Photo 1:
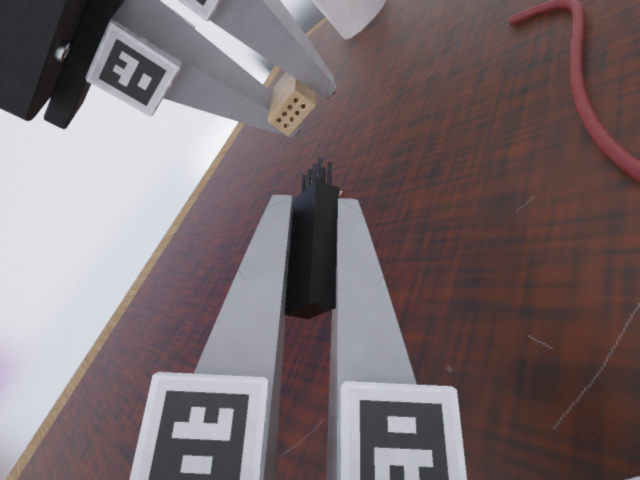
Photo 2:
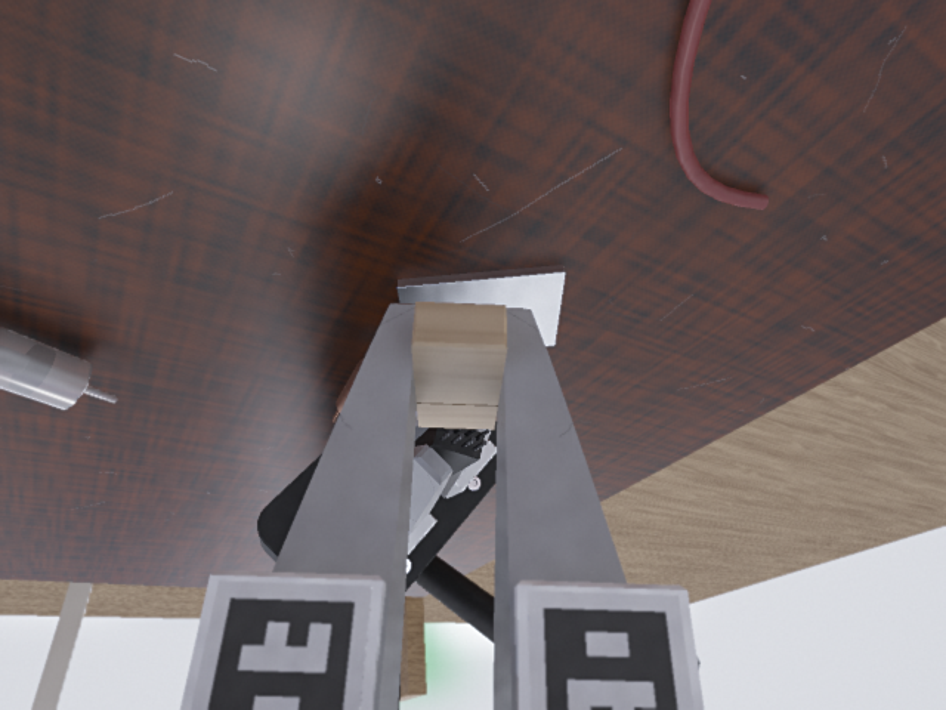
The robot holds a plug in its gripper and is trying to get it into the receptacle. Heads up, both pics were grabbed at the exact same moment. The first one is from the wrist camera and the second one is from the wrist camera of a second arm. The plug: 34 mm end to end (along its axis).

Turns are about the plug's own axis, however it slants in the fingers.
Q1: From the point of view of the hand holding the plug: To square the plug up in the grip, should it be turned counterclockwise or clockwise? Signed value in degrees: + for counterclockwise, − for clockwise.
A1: 28.2

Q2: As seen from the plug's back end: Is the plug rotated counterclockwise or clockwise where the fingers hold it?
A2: clockwise

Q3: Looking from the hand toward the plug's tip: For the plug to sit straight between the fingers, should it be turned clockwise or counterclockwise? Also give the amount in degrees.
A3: counterclockwise, 28.2°
